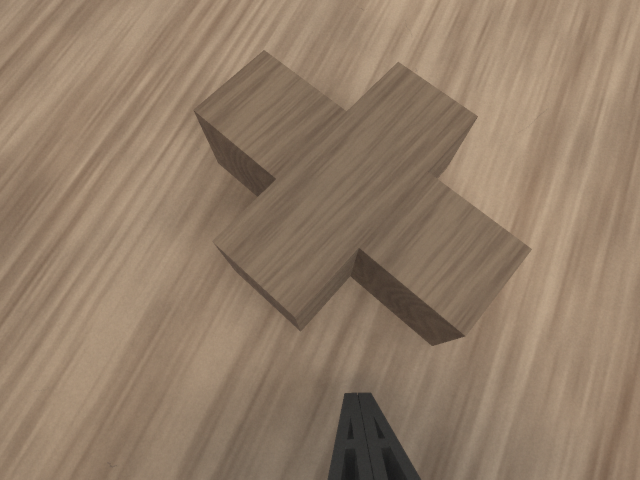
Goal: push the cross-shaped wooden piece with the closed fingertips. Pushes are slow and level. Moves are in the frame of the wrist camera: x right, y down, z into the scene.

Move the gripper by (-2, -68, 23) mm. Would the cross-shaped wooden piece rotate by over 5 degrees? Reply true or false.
false

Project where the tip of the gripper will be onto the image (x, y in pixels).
(344, 169)

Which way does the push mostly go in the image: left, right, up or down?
up

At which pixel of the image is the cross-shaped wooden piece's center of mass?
(348, 198)
